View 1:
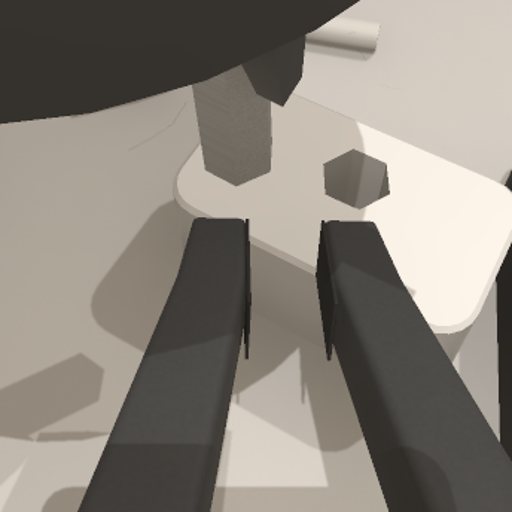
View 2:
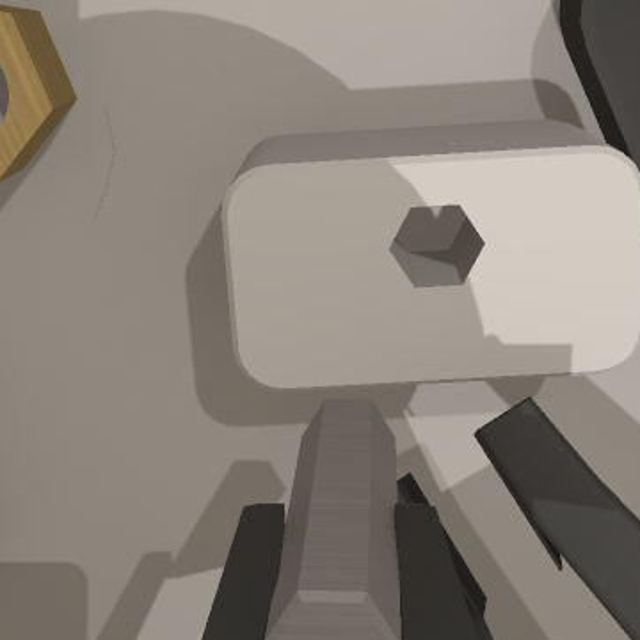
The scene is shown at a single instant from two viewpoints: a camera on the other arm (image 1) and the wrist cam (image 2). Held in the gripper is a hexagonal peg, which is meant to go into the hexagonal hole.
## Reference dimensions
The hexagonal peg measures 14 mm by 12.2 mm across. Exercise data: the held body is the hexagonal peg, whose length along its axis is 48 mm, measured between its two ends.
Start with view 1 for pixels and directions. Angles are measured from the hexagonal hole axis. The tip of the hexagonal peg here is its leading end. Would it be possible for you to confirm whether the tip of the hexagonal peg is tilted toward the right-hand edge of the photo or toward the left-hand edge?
It is tilted toward the right-hand edge.
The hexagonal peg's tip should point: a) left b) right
a
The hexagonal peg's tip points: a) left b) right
b
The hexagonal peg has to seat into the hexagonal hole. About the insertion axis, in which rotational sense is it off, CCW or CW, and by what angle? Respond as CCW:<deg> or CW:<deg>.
CW:3.5
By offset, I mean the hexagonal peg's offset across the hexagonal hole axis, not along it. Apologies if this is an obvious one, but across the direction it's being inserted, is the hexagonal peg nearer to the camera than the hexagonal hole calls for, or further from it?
nearer
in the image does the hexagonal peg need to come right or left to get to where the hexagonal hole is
right
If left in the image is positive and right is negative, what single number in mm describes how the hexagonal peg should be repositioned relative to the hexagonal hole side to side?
-24.0 mm
